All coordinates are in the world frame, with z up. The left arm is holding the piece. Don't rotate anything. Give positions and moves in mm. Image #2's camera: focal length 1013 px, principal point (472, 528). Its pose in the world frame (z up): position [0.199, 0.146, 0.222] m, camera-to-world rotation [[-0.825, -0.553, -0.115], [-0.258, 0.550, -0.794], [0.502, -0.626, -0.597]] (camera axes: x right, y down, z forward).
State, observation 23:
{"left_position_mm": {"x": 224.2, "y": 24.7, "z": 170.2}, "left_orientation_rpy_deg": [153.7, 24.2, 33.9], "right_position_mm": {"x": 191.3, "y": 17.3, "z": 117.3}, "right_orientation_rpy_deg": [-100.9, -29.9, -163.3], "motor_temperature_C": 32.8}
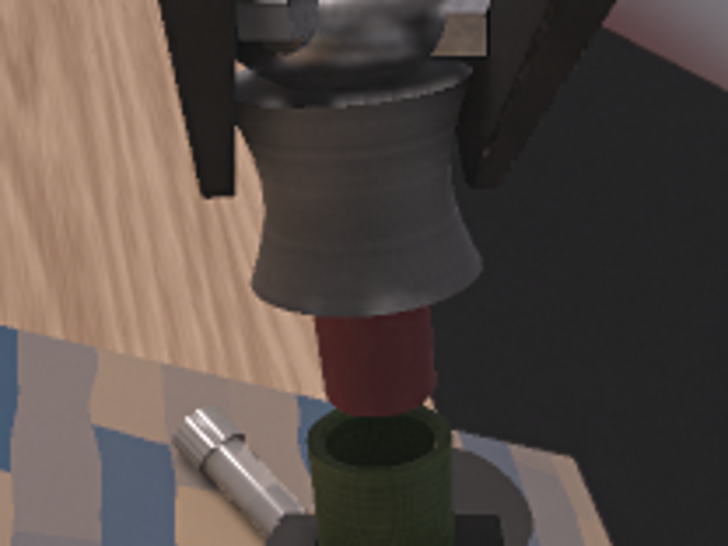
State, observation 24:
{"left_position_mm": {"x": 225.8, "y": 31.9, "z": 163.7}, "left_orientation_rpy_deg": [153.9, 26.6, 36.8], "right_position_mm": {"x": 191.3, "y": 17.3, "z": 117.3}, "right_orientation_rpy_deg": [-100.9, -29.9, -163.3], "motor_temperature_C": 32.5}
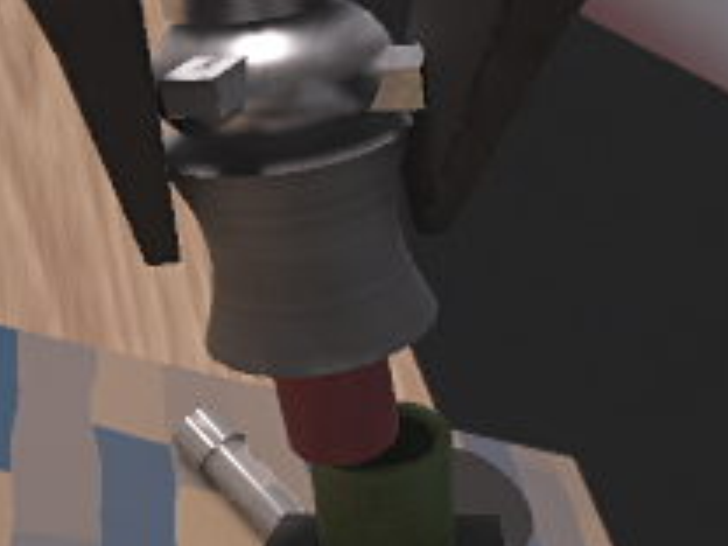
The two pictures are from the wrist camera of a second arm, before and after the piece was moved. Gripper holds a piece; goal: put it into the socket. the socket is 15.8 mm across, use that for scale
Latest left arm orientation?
[153.9, 26.6, 36.8]

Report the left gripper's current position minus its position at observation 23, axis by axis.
{"x": 1.6, "y": 7.2, "z": -6.5}

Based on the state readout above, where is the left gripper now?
{"x": 225.8, "y": 31.9, "z": 163.7}
